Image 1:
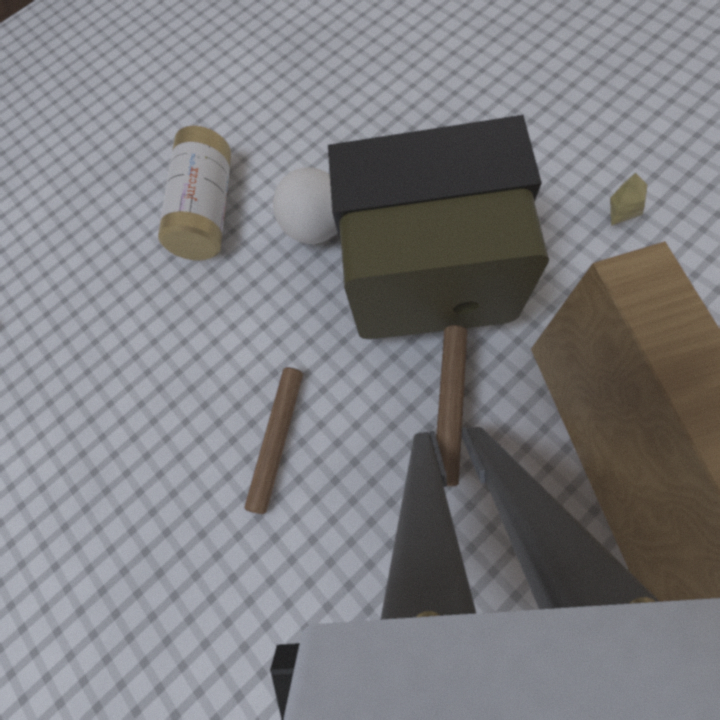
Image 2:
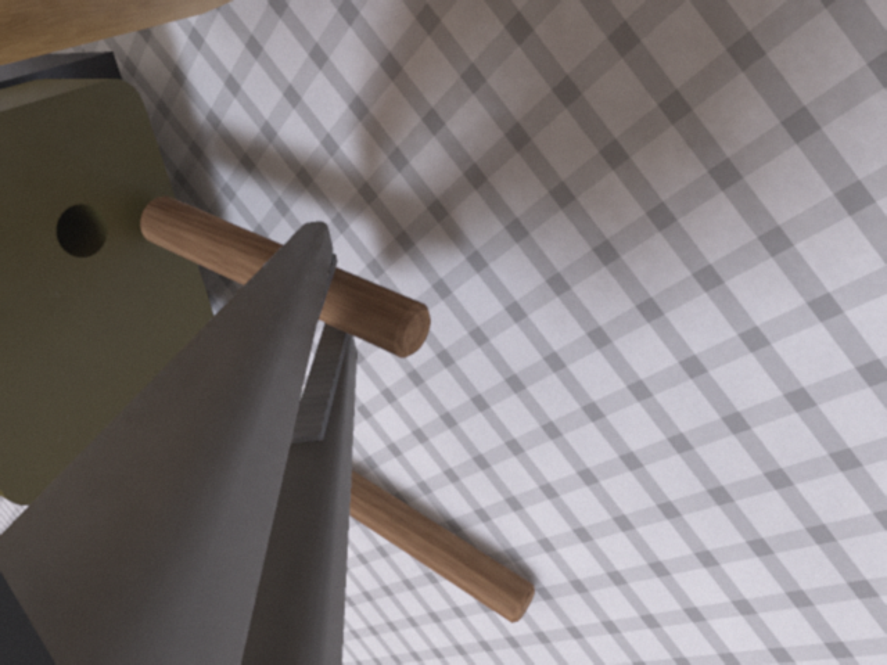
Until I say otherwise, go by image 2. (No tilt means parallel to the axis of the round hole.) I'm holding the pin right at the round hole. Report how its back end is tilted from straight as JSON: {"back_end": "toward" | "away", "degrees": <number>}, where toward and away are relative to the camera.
{"back_end": "away", "degrees": 6}
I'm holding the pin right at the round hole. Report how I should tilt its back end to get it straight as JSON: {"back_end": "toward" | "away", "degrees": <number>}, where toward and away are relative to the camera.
{"back_end": "toward", "degrees": 6}
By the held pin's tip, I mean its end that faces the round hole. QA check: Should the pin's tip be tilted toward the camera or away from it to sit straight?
The tip should be tilted 6° away from the camera.
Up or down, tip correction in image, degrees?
Down 10°
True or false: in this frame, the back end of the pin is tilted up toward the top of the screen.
False
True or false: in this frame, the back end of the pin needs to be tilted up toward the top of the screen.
True
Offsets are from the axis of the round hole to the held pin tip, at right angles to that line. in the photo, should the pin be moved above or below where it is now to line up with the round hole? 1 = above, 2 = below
2
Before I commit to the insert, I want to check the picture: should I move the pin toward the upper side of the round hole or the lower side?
Move it toward the lower side in the picture.
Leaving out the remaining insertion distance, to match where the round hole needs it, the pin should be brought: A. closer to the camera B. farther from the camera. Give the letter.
A
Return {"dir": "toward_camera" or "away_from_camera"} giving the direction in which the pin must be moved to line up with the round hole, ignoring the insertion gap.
{"dir": "toward_camera"}
